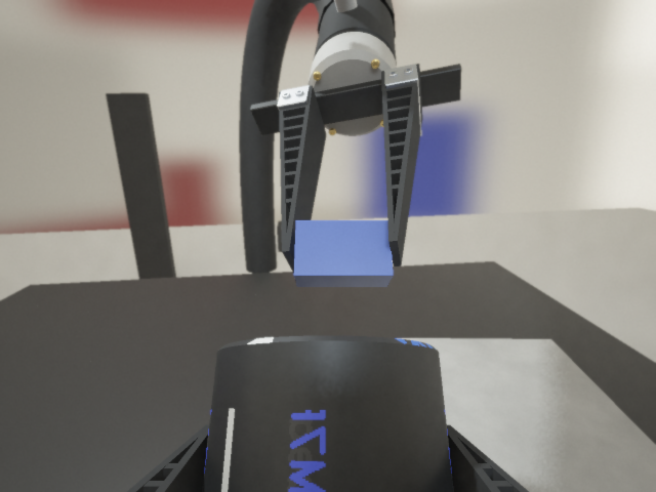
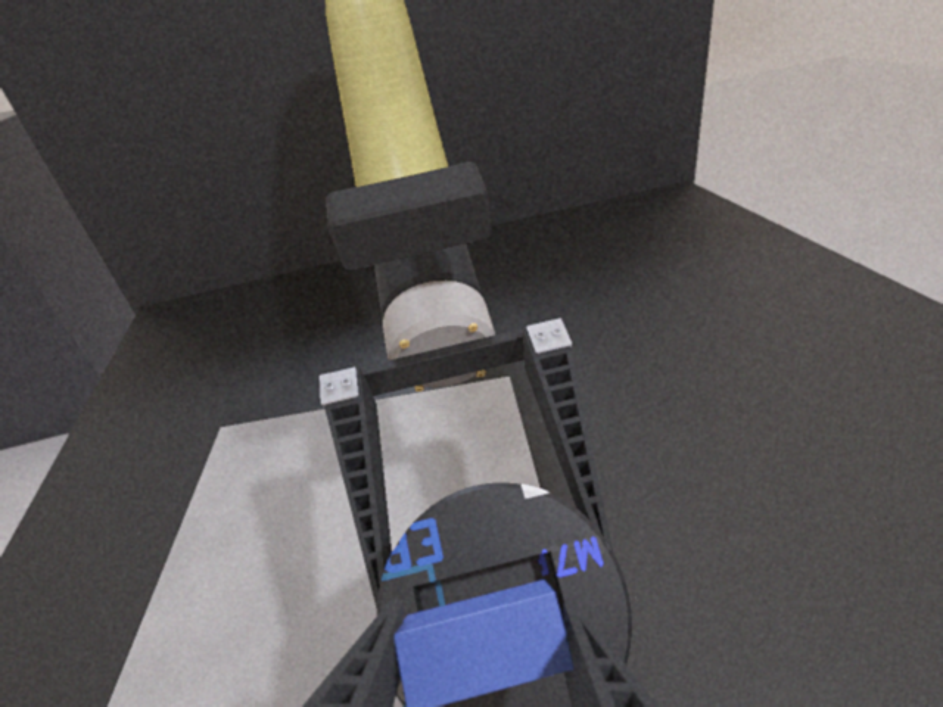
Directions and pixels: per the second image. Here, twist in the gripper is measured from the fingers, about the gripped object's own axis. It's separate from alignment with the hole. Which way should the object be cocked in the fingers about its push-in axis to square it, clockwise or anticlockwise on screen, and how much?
clockwise, 15°
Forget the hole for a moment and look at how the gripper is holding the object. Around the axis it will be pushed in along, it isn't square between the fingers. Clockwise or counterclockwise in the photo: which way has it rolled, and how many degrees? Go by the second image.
counterclockwise, 15 degrees
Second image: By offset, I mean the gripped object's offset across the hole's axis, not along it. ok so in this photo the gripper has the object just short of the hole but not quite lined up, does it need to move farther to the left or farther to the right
farther to the right
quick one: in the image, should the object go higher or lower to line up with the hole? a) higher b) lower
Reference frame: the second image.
a
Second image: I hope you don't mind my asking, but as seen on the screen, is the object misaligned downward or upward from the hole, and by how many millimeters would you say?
Downward, 0.9 mm
